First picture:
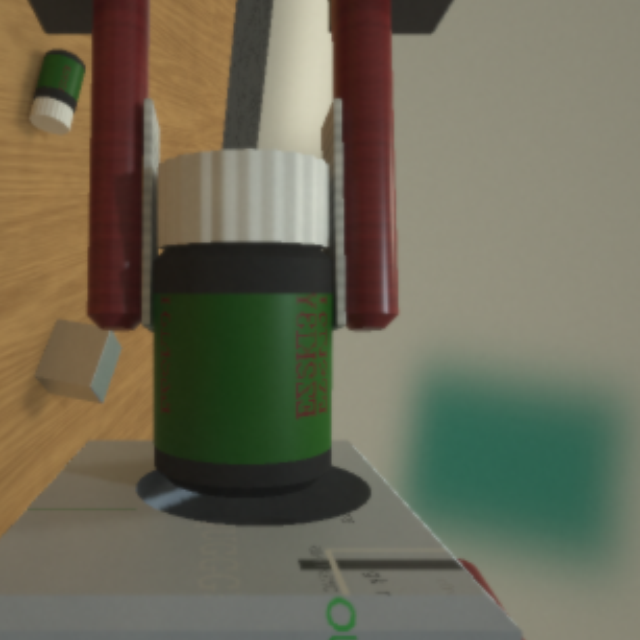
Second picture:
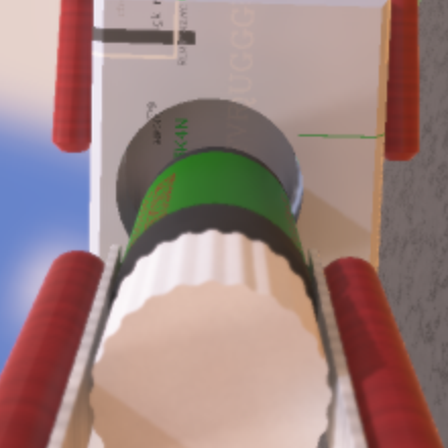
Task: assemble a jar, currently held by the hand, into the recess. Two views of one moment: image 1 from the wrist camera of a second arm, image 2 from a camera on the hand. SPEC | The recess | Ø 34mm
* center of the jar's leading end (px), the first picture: (242, 474)
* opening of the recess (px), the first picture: (252, 484)
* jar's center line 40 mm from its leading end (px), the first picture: (242, 212)
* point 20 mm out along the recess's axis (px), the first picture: (252, 347)
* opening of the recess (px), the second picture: (209, 190)
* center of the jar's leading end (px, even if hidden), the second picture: (216, 216)
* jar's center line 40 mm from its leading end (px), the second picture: (211, 358)
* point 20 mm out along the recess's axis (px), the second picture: (206, 241)
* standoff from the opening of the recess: 0.2 mm
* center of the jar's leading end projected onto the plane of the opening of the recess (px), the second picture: (216, 215)
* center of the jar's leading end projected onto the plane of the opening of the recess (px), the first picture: (242, 475)
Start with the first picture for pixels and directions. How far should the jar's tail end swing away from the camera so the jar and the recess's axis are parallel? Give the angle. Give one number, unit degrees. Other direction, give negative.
0
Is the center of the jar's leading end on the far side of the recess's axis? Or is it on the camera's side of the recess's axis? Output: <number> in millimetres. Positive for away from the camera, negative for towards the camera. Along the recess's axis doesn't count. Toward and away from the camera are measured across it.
4.5
